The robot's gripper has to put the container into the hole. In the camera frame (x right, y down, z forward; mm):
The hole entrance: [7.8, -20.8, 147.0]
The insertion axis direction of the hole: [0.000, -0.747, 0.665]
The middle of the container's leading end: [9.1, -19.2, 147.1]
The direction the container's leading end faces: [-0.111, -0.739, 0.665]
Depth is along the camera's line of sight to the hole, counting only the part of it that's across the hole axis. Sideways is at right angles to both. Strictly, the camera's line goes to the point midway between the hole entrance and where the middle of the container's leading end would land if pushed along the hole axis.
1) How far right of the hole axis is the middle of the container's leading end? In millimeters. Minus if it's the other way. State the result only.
1
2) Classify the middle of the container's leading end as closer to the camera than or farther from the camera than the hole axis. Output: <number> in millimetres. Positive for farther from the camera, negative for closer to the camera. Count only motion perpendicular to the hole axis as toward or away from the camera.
1
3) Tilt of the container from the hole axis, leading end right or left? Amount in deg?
6 degrees left
